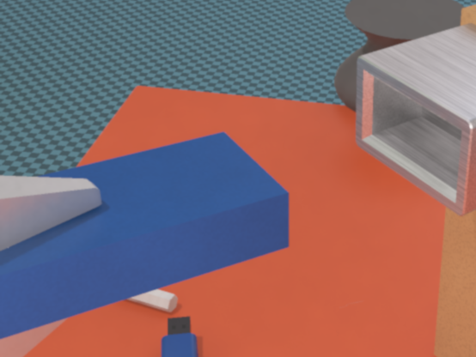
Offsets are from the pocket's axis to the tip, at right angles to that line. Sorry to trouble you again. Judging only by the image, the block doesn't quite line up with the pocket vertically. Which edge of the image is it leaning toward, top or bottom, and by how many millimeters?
Top, 0.8 mm

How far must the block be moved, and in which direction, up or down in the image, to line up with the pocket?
0.8 mm down

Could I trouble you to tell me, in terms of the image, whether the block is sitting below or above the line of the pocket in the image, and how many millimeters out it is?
Above, 0.8 mm

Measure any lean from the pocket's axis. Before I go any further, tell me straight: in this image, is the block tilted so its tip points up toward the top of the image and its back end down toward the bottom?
No

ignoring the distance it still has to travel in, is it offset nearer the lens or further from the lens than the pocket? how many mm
further from the lens, 1.1 mm

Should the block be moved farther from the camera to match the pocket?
No

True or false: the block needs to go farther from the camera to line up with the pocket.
False

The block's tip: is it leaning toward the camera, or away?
toward

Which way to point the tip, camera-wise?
Away from the camera.

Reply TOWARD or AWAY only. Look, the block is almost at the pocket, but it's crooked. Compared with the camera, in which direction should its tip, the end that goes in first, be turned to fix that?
AWAY
